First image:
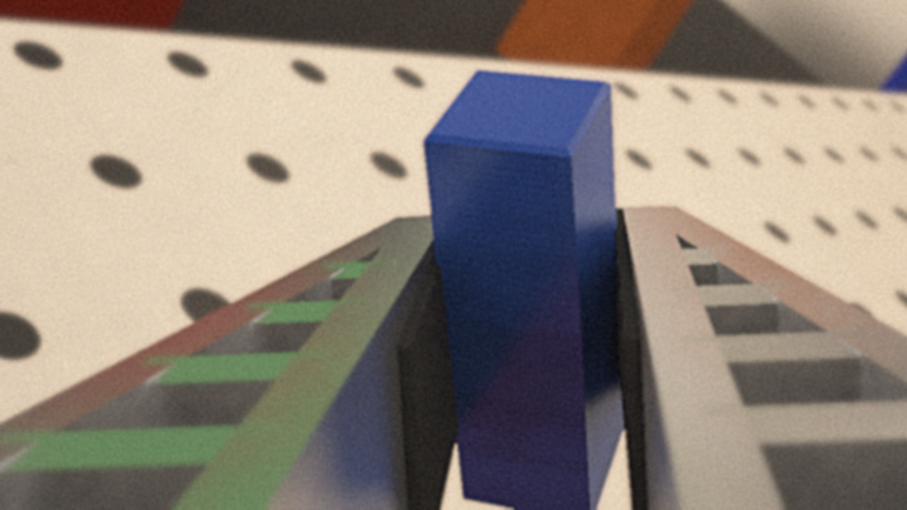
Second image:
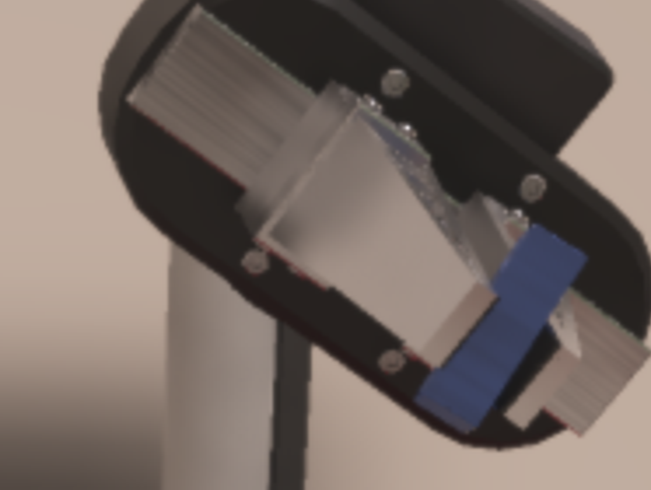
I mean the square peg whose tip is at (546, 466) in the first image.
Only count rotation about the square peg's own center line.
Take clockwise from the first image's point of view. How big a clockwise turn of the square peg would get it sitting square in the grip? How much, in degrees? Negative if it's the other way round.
-17
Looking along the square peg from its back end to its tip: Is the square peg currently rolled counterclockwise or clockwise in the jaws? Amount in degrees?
17° clockwise
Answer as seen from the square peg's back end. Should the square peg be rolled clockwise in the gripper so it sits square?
no
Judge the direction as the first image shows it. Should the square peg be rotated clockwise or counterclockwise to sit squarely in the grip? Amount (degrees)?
17° counterclockwise
